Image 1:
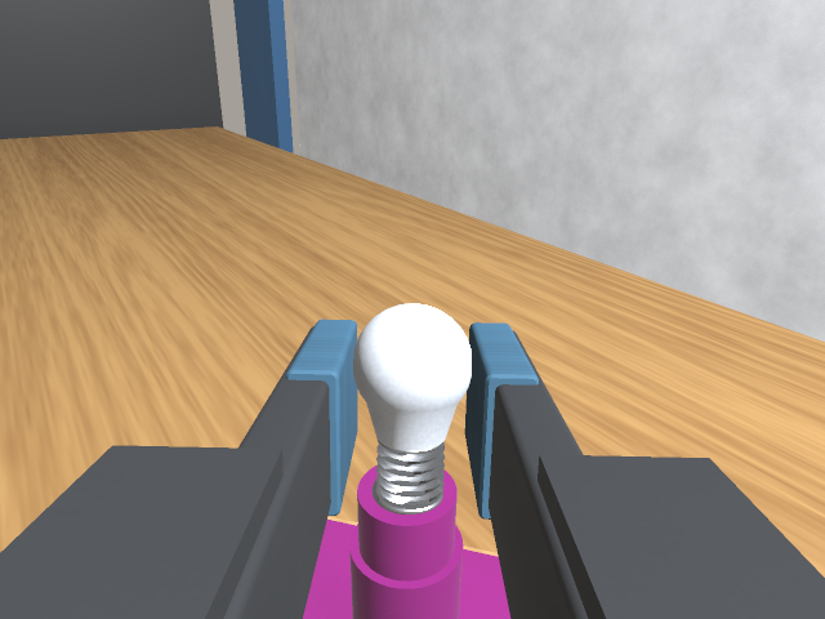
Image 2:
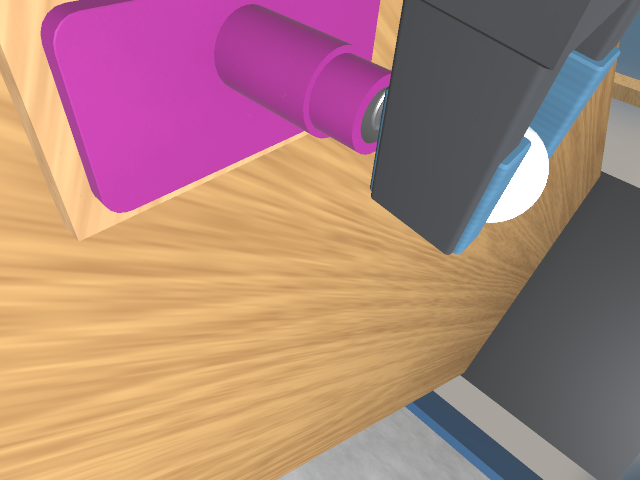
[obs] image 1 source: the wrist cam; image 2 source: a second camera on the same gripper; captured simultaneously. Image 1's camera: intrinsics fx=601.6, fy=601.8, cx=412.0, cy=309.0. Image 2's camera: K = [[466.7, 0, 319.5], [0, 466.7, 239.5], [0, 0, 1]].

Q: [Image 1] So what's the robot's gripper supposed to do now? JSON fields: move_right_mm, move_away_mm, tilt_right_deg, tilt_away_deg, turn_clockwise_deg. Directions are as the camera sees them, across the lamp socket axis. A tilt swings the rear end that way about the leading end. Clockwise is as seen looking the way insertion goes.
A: {"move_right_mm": -0.6, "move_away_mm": 5.8, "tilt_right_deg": 0, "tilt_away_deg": -9, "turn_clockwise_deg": 0}
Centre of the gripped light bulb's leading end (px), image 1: [409, 496]
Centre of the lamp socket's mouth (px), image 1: [407, 489]
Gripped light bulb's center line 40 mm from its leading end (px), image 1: [413, 308]
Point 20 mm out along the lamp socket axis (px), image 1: [408, 411]
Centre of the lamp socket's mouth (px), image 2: [380, 115]
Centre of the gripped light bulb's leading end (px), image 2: [388, 103]
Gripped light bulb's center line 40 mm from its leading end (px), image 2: [534, 199]
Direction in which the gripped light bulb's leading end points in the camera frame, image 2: [-0.72, -0.61, 0.34]
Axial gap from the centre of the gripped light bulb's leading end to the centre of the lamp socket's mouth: 0.31 cm
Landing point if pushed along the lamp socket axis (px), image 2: [378, 98]
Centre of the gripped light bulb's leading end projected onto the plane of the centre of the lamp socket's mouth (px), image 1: [409, 508]
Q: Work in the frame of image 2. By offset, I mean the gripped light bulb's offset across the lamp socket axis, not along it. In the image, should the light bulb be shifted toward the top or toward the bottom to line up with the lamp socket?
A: Toward the bottom
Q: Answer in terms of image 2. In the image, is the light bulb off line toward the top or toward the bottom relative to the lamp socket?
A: Toward the top
